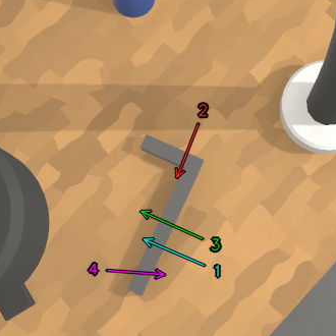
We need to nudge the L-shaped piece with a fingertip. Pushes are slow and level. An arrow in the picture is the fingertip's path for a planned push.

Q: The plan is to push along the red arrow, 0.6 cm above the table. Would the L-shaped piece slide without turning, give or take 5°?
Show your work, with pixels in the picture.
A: The push goes from [198, 123] to [177, 177].
In the picture, it goes mostly down.
The center of mass is at [166, 206].
The push's line passes through the center of mass.
Pushing down, through the center of mass, slides it with almost no turn.
Answer: Yes
